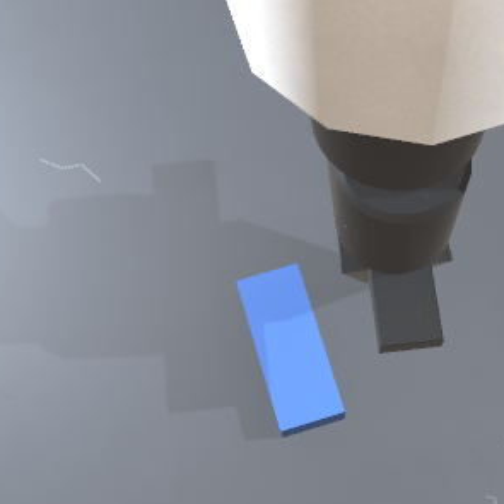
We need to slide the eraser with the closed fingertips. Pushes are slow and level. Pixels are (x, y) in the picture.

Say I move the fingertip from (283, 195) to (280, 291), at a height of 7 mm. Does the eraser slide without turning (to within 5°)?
Yes.
